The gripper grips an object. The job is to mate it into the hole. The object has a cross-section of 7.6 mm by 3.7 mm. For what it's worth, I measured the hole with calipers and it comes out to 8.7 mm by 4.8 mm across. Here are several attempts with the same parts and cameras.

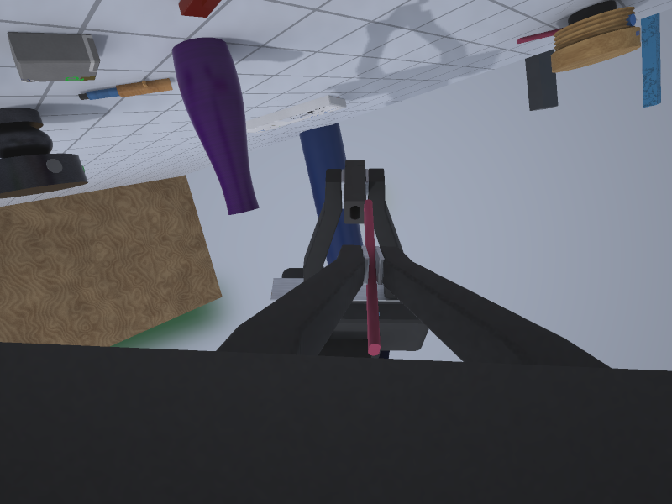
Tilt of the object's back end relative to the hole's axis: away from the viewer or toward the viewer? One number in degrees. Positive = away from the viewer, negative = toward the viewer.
-1
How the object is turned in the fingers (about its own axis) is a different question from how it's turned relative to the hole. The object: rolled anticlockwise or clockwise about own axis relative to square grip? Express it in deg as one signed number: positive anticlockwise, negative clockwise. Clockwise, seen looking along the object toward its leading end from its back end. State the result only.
0
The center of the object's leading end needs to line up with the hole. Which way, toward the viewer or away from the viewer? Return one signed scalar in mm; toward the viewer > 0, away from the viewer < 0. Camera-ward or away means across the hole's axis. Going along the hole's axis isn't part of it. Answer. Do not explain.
-6.0
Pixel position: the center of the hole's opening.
(355, 212)
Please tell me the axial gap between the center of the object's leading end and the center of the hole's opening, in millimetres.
2.1

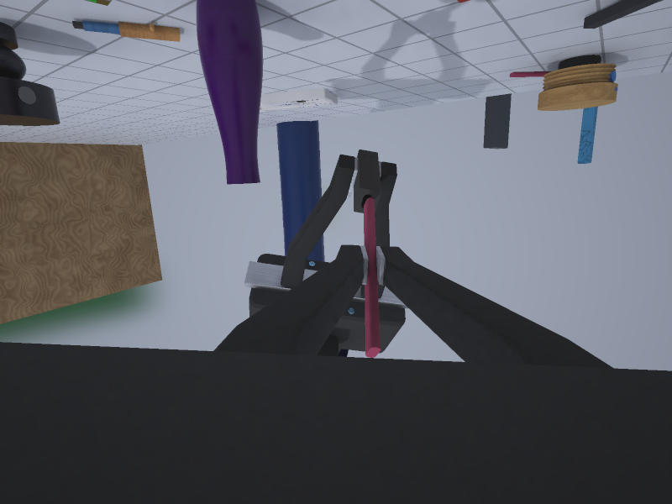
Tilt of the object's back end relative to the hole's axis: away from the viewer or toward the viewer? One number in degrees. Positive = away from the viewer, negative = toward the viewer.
2
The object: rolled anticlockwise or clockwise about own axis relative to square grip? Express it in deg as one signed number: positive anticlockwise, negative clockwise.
-13
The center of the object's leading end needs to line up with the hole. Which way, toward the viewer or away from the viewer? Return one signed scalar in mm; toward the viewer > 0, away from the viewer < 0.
-2.3
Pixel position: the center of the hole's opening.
(367, 201)
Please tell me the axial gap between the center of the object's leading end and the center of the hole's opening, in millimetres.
4.6

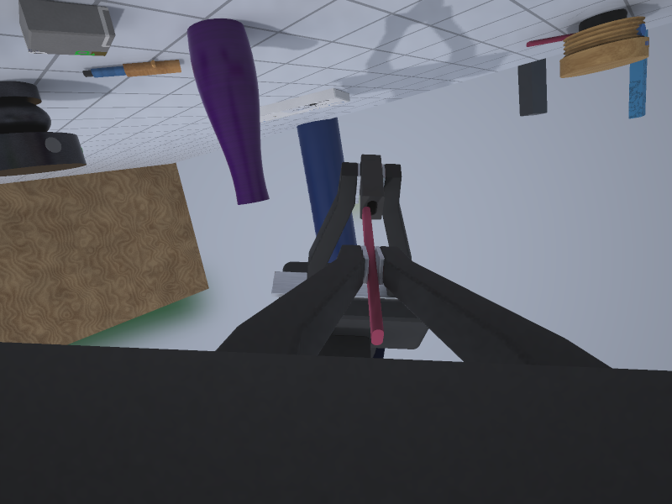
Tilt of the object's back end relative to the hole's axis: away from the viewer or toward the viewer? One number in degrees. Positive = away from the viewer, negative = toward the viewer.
-9
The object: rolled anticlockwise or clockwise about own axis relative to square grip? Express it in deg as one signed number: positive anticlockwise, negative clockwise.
0
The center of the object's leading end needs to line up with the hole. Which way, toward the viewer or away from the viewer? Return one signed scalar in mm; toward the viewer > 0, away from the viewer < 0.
1.7
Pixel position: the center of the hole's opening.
(372, 208)
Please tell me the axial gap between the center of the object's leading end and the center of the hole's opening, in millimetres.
1.6

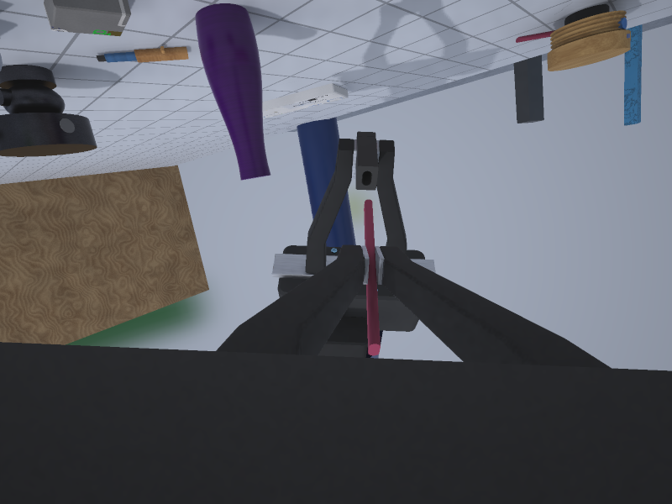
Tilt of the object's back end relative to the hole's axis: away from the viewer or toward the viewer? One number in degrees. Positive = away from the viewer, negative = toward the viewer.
0
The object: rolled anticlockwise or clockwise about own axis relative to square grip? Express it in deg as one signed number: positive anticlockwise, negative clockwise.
0
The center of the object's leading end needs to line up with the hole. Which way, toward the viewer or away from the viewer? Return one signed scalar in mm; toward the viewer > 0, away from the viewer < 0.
0.0
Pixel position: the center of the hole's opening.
(366, 178)
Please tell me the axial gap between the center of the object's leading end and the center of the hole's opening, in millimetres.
22.4

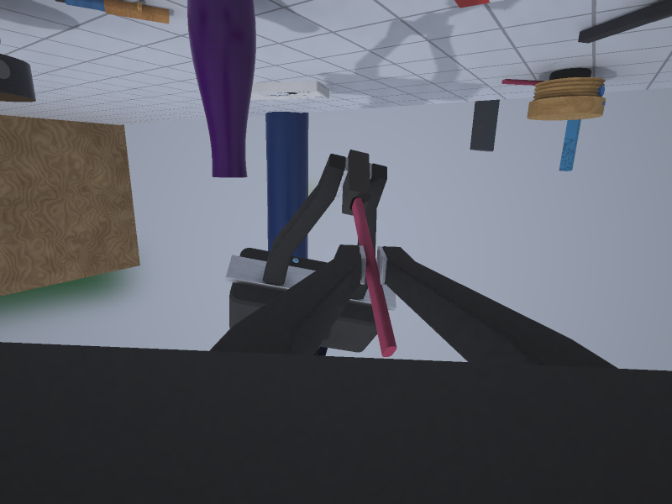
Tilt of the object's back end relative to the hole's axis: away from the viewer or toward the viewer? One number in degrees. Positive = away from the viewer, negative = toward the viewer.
2
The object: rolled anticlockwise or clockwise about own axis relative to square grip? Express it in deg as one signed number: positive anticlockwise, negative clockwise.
-13
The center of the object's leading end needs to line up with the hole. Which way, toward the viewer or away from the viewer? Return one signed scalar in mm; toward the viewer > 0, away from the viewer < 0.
-1.4
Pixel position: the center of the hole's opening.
(355, 204)
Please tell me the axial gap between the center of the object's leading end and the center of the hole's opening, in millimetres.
1.6

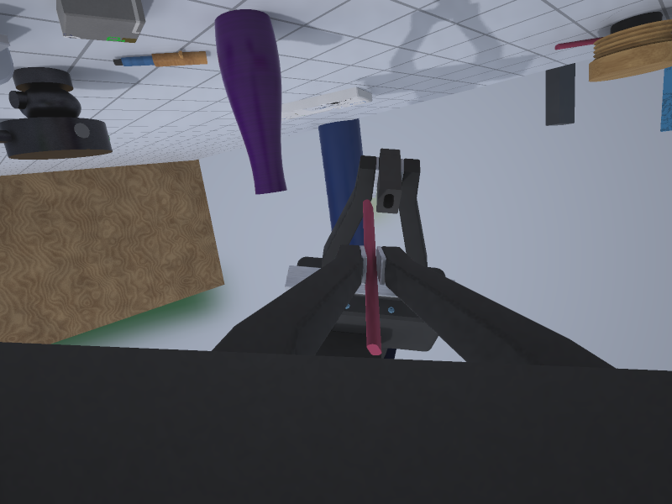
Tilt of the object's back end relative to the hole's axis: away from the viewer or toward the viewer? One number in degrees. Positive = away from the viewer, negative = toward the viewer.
0
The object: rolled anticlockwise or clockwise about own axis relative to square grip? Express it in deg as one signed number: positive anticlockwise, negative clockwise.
23
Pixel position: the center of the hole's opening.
(388, 201)
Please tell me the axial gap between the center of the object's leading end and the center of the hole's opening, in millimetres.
4.1

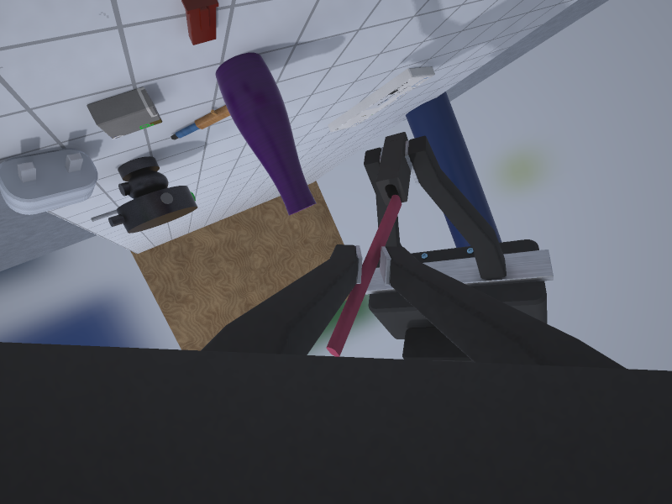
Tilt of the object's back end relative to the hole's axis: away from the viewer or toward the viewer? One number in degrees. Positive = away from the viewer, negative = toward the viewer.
6
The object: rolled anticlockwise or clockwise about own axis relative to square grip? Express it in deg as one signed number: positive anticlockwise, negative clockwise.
22
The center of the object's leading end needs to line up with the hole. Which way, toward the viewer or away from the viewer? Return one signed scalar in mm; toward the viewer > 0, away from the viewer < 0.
4.1
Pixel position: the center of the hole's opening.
(391, 191)
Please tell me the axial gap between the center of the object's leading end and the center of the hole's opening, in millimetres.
0.8

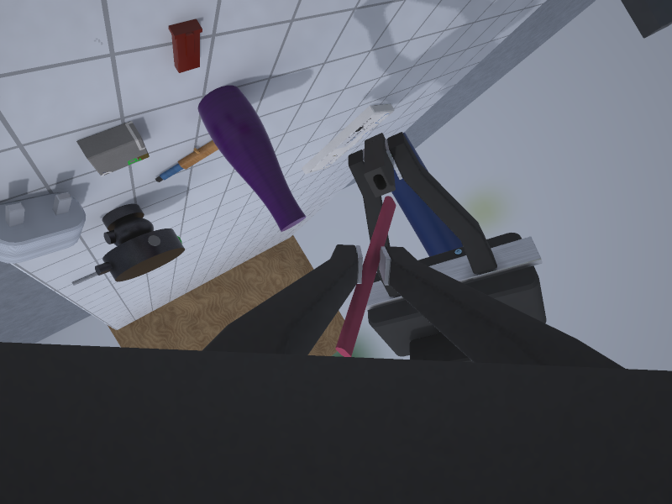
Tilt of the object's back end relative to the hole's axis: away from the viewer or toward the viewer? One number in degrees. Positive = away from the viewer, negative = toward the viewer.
9
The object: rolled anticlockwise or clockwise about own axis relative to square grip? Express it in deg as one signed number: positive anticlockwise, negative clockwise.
32
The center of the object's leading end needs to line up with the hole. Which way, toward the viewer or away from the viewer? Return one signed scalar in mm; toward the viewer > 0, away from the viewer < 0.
5.0
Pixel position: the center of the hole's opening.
(379, 182)
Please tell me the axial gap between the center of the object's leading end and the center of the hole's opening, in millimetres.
9.8
